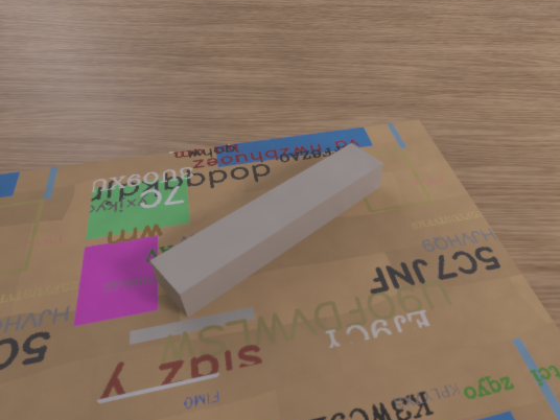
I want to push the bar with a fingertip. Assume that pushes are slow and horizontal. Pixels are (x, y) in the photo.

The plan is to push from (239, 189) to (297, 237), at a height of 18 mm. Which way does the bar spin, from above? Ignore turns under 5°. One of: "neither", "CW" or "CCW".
CCW
